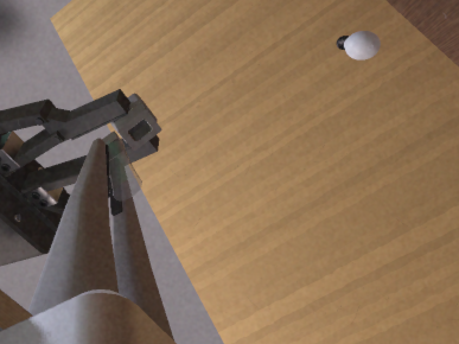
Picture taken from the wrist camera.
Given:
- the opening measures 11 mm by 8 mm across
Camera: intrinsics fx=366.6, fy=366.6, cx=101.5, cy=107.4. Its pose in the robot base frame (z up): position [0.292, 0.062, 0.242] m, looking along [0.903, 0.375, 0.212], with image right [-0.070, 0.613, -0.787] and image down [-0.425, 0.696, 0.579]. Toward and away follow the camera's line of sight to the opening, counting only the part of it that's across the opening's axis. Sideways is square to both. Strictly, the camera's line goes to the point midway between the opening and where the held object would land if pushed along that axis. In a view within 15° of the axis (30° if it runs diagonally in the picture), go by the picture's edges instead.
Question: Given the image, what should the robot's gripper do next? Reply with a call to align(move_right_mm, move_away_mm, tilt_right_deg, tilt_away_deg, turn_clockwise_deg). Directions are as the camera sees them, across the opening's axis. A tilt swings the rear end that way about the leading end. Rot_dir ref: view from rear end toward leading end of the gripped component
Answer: align(15.7, 10.1, 1, 5, -2)
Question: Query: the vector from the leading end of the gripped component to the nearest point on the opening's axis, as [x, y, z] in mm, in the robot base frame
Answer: [1.8, 12.9, -13.5]
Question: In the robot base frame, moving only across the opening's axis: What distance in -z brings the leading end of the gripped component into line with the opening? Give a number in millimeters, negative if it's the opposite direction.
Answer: 13.5
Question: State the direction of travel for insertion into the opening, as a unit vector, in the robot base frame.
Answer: [0.99, 0.00, 0.13]
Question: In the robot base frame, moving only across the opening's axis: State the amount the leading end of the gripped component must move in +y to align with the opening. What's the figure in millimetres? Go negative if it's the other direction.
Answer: 12.9
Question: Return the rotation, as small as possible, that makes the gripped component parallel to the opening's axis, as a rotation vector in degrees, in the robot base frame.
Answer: [1, 0, -5]
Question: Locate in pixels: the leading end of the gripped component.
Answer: (109, 139)
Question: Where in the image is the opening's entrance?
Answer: (140, 130)
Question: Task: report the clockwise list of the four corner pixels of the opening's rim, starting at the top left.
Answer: (127, 131), (144, 118), (152, 129), (136, 142)
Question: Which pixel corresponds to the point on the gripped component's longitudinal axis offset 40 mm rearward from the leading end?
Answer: (123, 177)
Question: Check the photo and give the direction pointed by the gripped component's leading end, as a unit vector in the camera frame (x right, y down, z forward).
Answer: [-0.12, -0.28, 0.95]
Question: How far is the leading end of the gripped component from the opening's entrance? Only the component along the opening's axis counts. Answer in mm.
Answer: 10.9 mm
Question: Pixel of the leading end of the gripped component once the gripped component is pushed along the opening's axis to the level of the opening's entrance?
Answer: (105, 130)
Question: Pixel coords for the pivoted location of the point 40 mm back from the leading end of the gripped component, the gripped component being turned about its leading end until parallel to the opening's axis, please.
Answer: (129, 183)
